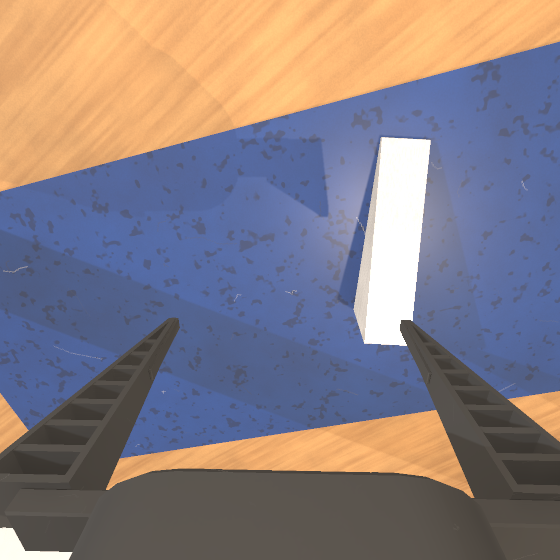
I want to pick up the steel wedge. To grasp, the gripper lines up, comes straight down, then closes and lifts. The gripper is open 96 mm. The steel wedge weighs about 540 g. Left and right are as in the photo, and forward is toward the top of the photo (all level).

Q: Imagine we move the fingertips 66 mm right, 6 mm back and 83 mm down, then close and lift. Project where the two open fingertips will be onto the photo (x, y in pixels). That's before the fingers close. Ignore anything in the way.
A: (316, 262) and (466, 263)

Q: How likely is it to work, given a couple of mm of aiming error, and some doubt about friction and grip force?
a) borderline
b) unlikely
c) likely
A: c
